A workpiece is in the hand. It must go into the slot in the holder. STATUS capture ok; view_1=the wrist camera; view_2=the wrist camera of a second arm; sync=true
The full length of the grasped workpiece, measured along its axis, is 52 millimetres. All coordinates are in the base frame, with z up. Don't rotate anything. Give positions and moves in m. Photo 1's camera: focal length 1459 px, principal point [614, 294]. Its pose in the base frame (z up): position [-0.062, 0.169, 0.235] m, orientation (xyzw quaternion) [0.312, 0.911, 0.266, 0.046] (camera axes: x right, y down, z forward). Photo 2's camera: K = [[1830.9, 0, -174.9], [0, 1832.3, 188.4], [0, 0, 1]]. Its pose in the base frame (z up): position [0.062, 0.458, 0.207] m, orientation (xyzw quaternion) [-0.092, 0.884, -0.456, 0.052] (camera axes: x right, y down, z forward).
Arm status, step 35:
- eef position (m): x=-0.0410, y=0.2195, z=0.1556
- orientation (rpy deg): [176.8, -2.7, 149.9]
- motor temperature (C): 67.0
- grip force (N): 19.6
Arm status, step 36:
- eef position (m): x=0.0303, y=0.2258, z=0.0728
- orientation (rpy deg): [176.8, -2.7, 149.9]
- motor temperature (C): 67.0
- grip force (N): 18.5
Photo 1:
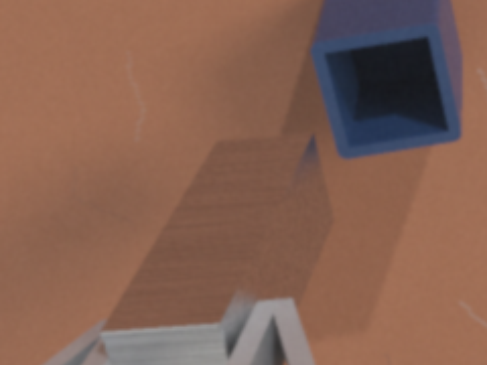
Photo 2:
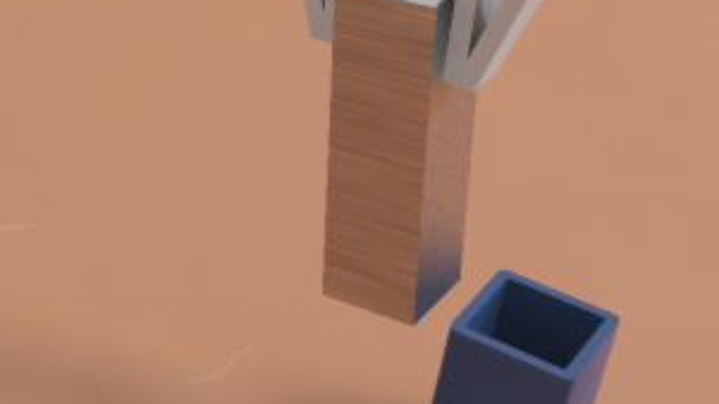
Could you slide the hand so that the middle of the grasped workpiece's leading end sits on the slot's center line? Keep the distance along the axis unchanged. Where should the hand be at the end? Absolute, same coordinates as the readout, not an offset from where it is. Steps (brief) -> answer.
Now at x=0.0303, y=0.2258, z=0.0728
Move by x=-0.0214, y=0.0005, z=0.0000
x: 0.0303 - 0.0214 = 0.0089
y: 0.2258 + 0.0005 = 0.2263
z: 0.0728 + 0.0000 = 0.0728
=> x=0.0089, y=0.2263, z=0.0728
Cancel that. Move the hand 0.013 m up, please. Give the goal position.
x=0.0303, y=0.2258, z=0.0858
